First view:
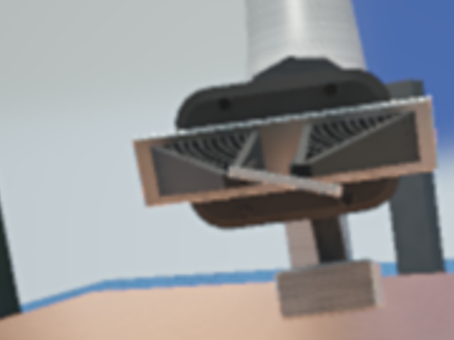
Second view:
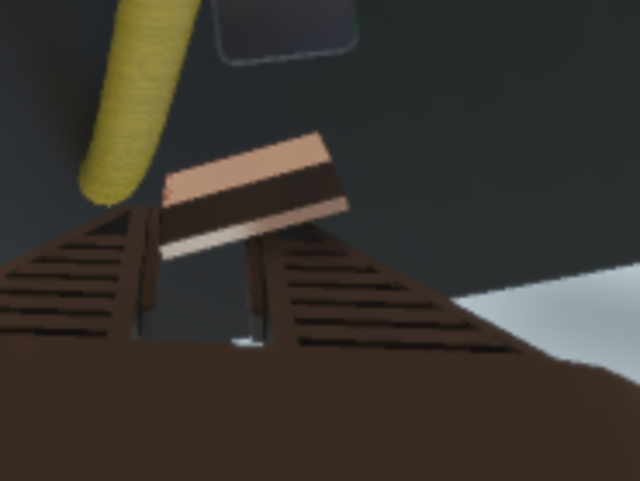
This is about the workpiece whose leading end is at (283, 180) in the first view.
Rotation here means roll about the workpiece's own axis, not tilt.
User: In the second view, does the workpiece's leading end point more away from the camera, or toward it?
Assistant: Away
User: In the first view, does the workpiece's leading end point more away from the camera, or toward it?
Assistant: Toward
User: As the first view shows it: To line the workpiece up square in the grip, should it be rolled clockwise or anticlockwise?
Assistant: Anticlockwise
